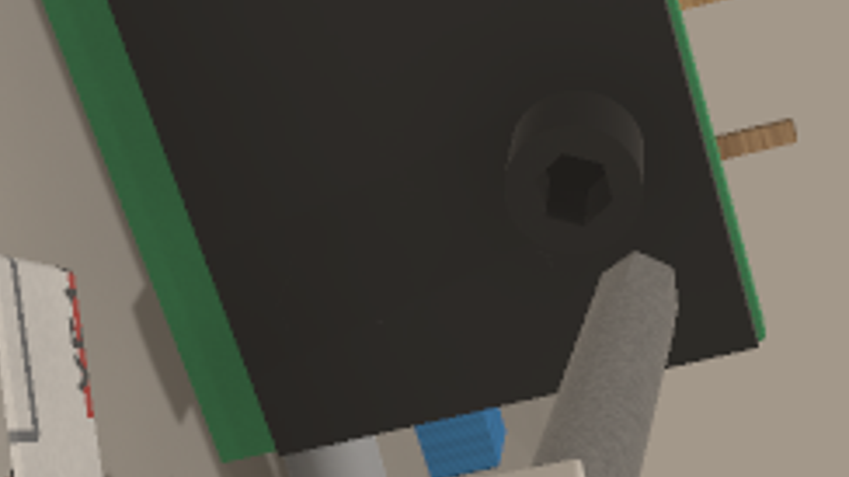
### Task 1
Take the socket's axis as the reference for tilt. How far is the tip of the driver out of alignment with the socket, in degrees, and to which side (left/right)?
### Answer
6 degrees, right
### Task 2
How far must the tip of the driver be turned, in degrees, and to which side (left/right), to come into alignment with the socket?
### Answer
6 degrees, left
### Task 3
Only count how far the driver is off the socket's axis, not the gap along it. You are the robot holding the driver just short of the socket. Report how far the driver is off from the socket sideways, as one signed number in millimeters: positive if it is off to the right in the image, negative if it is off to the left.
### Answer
+8 mm
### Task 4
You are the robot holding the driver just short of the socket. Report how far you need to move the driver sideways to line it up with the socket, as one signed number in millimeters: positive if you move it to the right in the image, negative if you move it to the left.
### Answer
-8 mm
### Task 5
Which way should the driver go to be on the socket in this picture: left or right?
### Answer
left
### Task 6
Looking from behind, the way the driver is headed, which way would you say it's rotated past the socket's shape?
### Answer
Clockwise.
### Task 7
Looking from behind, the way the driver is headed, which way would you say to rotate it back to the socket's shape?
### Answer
Counterclockwise.
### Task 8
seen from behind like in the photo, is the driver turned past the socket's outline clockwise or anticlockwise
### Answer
clockwise
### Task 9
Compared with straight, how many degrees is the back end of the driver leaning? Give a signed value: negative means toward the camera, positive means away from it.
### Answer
-8°
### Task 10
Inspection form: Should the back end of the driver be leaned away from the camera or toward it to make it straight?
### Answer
The back end should be leaned 8° away from the camera.
